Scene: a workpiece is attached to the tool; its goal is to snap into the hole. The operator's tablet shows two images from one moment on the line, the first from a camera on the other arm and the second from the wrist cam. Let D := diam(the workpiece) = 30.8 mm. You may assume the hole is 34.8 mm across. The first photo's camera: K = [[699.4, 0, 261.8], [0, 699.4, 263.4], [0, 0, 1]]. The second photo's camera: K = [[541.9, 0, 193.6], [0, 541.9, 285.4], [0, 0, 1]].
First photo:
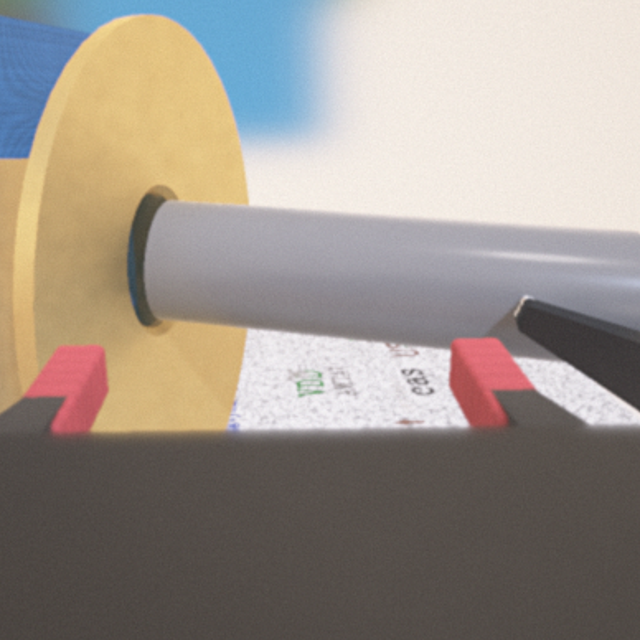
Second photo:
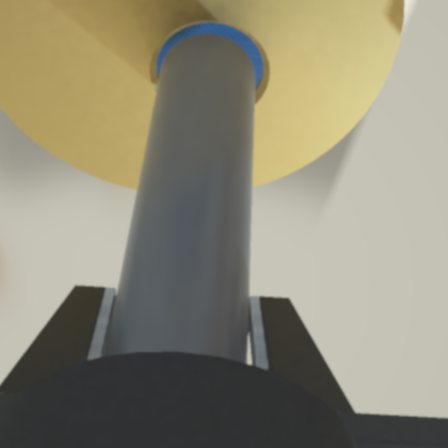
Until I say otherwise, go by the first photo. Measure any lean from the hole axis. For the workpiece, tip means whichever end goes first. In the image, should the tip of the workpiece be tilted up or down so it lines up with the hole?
down

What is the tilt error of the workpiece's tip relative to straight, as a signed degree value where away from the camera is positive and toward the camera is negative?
-3°

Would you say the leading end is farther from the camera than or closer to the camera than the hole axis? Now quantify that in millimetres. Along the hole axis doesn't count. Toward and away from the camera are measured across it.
Farther, 0.5 mm

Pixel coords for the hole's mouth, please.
[162, 260]

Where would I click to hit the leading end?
[168, 260]

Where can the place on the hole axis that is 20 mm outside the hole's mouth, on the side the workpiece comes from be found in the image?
[236, 262]

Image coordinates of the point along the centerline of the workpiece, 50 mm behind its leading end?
[363, 276]

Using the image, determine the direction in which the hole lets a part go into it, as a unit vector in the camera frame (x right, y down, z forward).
[-0.96, -0.02, 0.28]

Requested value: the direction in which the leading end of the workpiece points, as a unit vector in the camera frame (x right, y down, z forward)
[-0.97, -0.08, 0.22]

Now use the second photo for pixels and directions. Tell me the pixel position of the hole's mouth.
[209, 75]

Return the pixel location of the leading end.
[207, 78]

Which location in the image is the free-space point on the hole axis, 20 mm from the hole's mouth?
[207, 119]

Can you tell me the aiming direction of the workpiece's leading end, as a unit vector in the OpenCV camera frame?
[0.08, -0.82, 0.56]

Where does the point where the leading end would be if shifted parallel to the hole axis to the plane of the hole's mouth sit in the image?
[207, 75]

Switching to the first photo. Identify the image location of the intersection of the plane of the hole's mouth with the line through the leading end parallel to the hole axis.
[163, 259]
